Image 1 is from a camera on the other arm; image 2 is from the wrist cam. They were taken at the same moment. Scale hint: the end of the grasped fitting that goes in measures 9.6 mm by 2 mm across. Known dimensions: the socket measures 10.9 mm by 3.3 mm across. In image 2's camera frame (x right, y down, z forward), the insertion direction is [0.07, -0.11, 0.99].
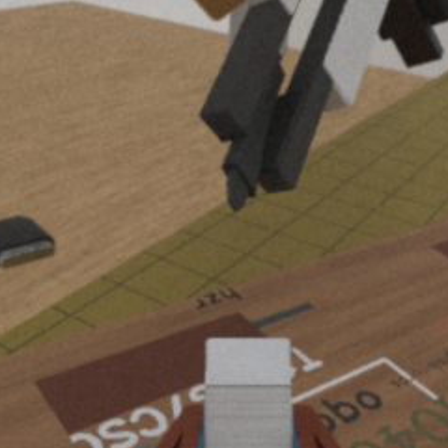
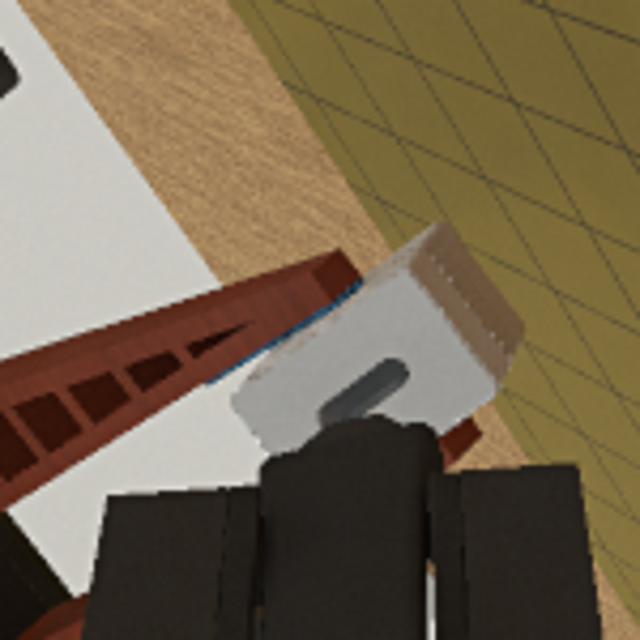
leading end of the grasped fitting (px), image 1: (232, 205)
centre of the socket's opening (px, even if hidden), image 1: (248, 359)
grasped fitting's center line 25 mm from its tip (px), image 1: (250, 137)
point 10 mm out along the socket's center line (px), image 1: (248, 316)
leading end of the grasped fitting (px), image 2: (353, 424)
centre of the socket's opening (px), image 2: (362, 395)
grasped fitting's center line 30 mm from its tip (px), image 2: (345, 602)
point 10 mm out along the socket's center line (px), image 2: (343, 424)
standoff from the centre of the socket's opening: 48.2 mm
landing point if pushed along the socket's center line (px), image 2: (445, 284)
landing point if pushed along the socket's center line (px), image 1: (230, 381)
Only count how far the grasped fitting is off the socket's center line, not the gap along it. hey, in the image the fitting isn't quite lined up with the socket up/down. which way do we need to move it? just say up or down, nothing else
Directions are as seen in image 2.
down
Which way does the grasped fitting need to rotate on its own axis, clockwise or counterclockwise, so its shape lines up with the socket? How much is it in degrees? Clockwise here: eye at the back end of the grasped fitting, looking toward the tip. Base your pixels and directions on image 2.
counterclockwise, 25°
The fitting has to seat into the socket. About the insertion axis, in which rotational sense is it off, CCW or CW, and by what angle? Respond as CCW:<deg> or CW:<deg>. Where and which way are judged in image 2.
CW:25
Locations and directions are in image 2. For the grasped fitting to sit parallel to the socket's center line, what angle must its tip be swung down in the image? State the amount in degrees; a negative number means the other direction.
6
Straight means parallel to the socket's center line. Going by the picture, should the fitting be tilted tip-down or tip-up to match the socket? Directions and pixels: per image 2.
tip-down
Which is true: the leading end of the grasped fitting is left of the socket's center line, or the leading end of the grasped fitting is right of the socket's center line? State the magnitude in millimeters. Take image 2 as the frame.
right, 8.4 mm
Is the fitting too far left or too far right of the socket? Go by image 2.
right
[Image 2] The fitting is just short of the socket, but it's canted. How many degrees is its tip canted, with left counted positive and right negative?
+10°
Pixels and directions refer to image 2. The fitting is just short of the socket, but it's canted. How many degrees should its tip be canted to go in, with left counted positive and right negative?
-10°
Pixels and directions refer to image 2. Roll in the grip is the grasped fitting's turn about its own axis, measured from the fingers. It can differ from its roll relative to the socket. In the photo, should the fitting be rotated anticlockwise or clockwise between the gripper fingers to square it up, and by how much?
It should be rotated 10° clockwise between the fingers.
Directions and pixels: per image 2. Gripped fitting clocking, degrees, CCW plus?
+10°
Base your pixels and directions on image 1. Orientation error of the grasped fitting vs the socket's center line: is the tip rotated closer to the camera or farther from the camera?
closer
